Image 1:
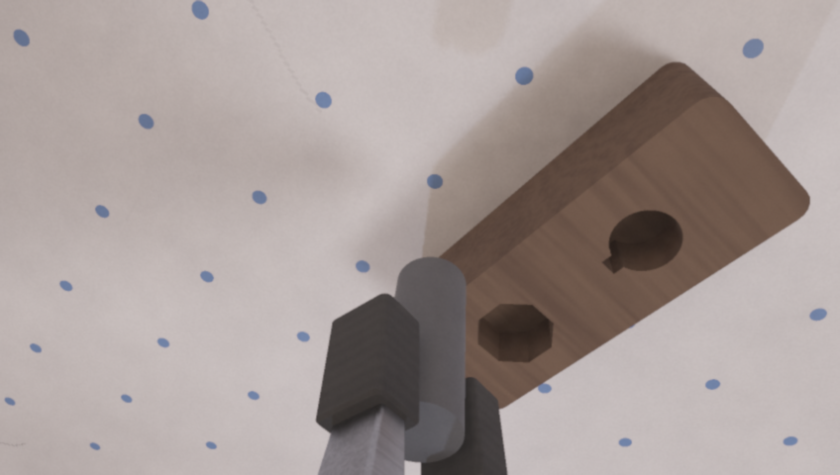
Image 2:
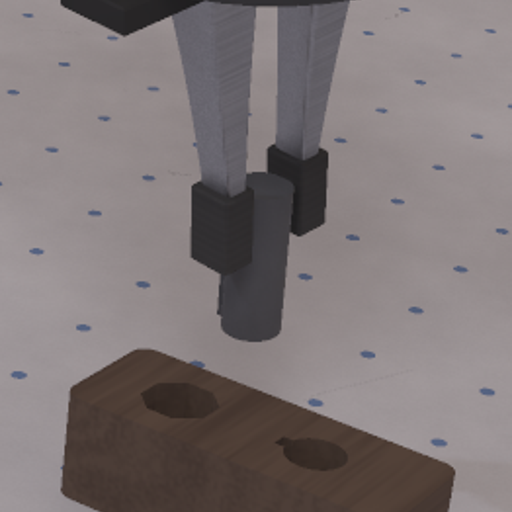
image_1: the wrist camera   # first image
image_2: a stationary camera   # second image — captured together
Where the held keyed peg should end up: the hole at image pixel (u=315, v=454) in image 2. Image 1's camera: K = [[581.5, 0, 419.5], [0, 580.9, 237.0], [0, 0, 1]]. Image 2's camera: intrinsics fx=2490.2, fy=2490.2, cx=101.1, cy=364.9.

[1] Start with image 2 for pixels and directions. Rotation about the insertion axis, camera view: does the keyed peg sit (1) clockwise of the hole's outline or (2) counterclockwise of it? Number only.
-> 1
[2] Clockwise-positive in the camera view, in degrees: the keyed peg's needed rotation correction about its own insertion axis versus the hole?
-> -12°
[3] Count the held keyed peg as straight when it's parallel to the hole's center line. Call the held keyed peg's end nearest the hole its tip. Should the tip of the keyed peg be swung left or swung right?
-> It should be swung left.
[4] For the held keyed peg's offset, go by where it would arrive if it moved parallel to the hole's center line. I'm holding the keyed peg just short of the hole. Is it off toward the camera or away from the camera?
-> It's off away from the camera.
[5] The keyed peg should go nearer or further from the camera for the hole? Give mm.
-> Nearer, 37.0 mm.
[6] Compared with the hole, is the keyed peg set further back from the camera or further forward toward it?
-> Further back
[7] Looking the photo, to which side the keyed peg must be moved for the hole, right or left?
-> Right
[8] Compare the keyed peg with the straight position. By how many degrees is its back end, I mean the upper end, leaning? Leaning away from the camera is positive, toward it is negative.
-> -3°
